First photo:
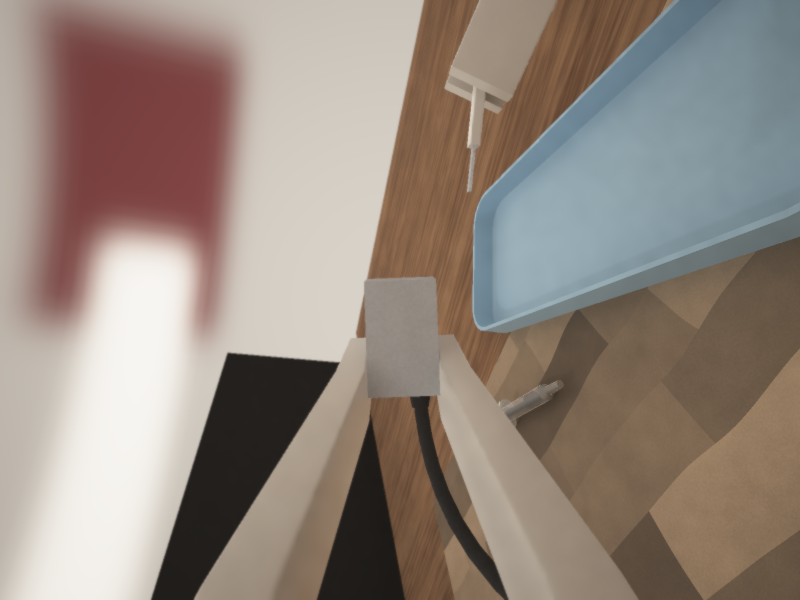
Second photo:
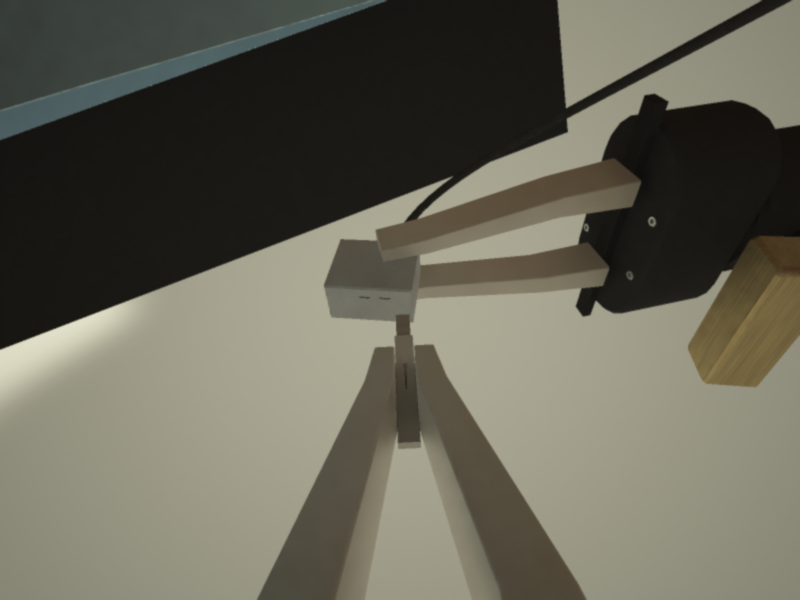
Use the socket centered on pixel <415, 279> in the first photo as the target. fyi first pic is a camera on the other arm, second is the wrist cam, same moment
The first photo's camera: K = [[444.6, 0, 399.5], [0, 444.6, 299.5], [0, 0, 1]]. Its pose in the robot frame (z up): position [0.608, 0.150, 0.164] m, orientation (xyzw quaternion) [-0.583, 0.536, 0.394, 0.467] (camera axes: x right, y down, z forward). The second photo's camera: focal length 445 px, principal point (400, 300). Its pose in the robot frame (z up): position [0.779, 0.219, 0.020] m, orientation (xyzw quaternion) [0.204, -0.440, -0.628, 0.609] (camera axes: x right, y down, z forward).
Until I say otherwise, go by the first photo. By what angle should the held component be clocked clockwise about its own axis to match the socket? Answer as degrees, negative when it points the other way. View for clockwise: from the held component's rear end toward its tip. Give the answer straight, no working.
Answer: 0
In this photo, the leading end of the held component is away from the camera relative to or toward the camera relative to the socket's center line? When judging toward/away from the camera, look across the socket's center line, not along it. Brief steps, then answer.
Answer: The first photo: tip at (468, 192), socket at (415, 279)
The second photo: tip at (402, 315), socket at (384, 298)
Let g be the gap along the axis, d the offset away from the first photo's camera, and s the offset to the right in the first photo
s ≈ 17.2 mm
In the first photo it looks 25.0 mm out along the axis: 1.0 g - 0.05 d = 25.0
In the second photo it looks 8.0 mm across the axis (right is positive): -0.99 d - 0.13 s = 8.0
Solving: g = 24.5 mm, d = -10.3 mm
So: toward
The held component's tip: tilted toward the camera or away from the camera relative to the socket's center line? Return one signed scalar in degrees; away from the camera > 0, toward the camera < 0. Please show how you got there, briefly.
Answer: Tip at (468, 192)
20 mm back along its center line: (476, 120)
If it were straight, that would be at (466, 124)
The difference has a component of 4.2 px toward the camera
At about 1.38 px/mm, that's 4.2 / 1.38 = 3.0 mm
Its rear end leans asin(3.0 / 20) = 9° that way, so its tip points away from the camera
So: 9
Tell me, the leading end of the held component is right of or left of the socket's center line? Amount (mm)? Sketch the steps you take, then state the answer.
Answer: Tip at (468, 192), socket at (415, 279)
Gap along the axis ≈ 24.5 mm
Pushed straight in, it lands at (472, 275)
Its miss has a component of 56.3 px right
Scale that way ≈ 3.27 px/mm
Offset = 56.3 / 3.27 = 17.2 mm
So: 17.2 mm right
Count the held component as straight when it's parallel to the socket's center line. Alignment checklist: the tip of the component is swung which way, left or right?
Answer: left
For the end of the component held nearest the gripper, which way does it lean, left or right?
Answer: right
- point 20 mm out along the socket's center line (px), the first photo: (413, 216)
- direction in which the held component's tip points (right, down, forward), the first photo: [-0.08, 0.98, 0.16]
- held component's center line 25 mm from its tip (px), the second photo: (405, 362)
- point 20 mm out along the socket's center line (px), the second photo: (377, 332)
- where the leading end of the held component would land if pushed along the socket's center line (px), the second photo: (409, 272)
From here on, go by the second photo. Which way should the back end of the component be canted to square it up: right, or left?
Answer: It should be canted left.
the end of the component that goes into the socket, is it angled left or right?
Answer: left
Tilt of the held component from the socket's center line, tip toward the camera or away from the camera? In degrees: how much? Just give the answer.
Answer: 8 degrees away
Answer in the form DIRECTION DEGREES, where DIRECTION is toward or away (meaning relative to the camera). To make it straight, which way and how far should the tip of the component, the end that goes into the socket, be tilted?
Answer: toward 8
